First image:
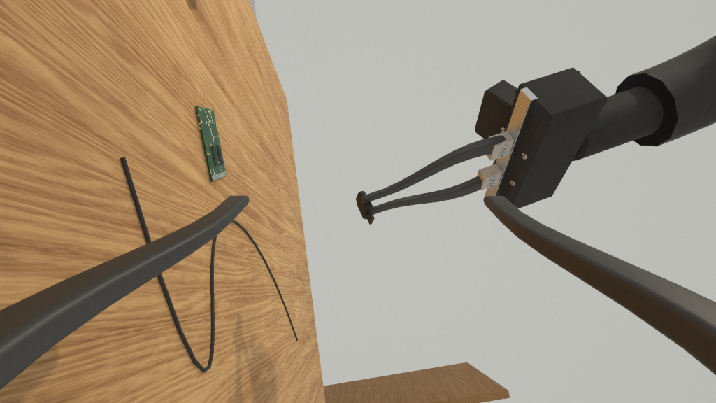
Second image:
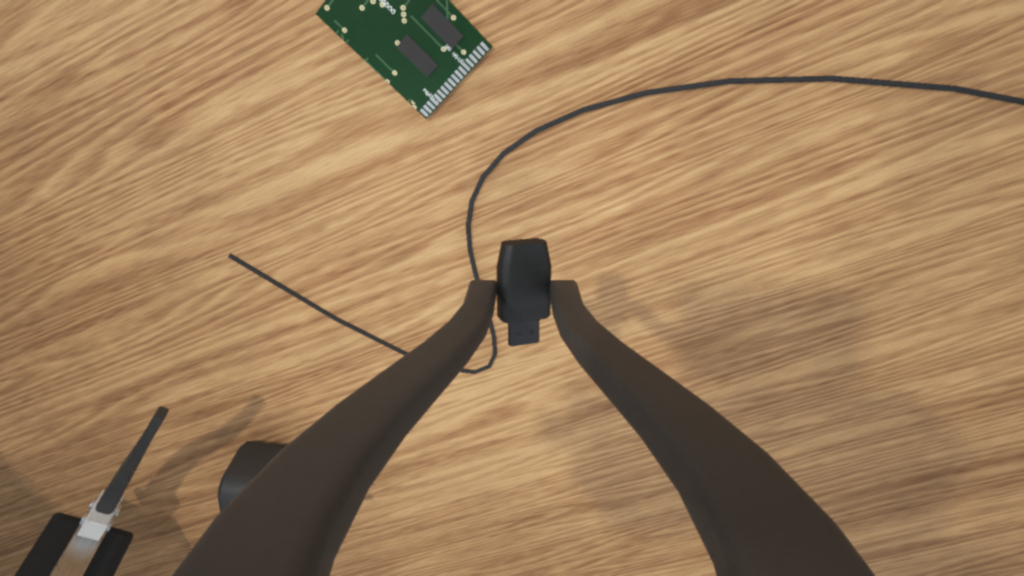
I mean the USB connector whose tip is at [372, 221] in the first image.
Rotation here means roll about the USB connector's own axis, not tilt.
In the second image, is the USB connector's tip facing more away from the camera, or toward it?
away

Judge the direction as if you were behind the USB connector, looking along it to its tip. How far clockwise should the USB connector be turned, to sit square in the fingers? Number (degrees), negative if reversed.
21.0

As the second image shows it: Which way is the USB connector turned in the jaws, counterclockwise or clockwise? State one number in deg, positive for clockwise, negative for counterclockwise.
-21.0

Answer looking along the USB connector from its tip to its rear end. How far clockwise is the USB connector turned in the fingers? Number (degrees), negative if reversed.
21.0

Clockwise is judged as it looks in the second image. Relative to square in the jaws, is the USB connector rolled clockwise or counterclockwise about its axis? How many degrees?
21.0° counterclockwise
